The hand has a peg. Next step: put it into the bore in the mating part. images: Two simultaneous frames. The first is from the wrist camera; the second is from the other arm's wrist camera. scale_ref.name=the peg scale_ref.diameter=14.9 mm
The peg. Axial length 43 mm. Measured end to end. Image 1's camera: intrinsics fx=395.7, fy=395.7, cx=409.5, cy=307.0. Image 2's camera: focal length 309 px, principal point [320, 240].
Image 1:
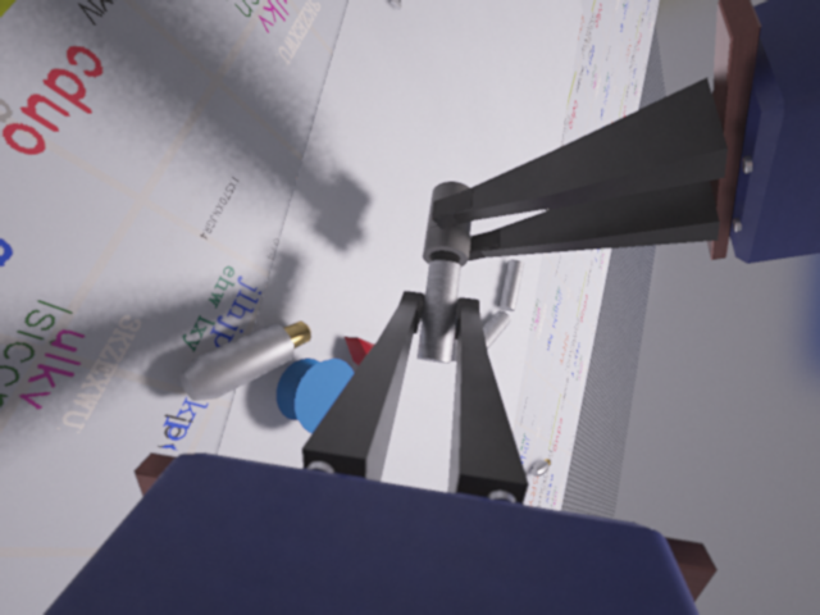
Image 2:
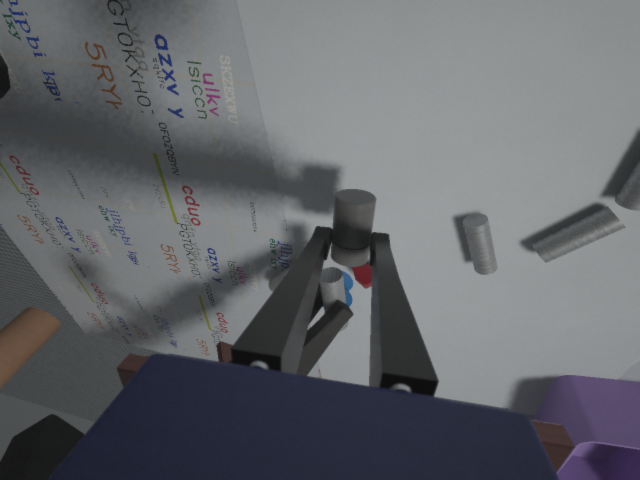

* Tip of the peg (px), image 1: [444, 266]
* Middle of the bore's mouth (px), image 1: [444, 258]
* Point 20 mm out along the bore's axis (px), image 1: [440, 295]
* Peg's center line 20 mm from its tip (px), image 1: [439, 308]
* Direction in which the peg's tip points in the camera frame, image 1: [0.13, -0.97, 0.20]
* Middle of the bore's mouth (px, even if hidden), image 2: [349, 256]
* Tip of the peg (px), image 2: [330, 274]
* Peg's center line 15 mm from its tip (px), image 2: [333, 292]
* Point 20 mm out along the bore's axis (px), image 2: [346, 282]
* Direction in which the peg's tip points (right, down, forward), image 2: [-0.13, -0.83, -0.54]
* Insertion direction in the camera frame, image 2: [0.04, -0.87, -0.49]
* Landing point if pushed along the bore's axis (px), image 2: [331, 260]
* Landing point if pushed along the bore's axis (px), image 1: [447, 246]
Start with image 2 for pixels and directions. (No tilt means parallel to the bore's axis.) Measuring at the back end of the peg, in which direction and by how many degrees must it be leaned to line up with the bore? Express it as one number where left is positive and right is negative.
+9.1°
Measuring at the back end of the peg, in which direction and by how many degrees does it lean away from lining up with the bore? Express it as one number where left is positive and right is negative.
-9.1°
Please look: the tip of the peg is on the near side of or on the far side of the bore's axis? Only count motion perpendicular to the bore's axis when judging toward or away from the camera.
Near side
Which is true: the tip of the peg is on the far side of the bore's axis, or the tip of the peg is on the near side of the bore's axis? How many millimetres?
6.1 mm to the near side
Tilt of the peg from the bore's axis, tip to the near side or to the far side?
Near side
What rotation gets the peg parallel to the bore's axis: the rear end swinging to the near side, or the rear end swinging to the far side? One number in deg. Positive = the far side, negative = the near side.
-4.6
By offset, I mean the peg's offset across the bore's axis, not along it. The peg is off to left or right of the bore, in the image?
Left
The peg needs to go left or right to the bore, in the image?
Right
